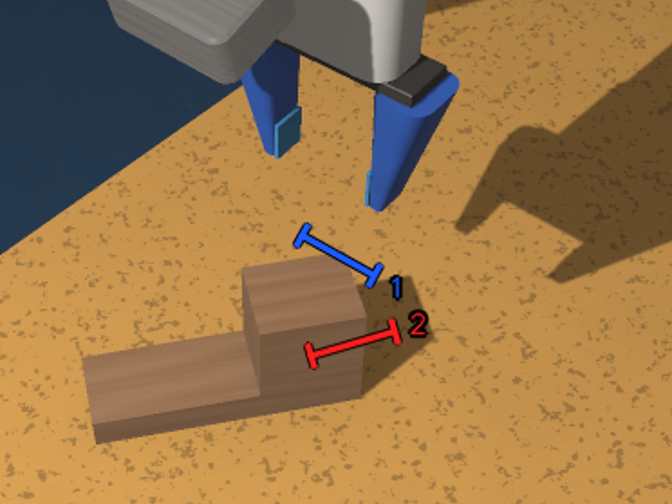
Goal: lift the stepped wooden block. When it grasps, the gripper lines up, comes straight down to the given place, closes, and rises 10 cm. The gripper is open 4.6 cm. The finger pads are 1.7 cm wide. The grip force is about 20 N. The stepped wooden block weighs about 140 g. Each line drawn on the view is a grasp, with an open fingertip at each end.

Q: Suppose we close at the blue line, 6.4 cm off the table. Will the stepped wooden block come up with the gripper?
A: No
